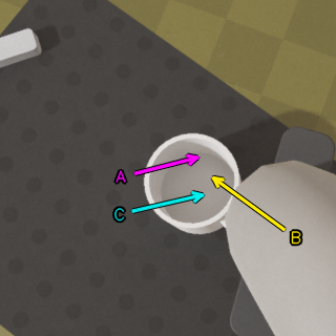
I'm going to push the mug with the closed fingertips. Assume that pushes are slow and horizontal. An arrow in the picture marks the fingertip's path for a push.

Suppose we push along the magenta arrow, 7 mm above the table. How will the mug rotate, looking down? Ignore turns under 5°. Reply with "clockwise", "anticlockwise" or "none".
clockwise
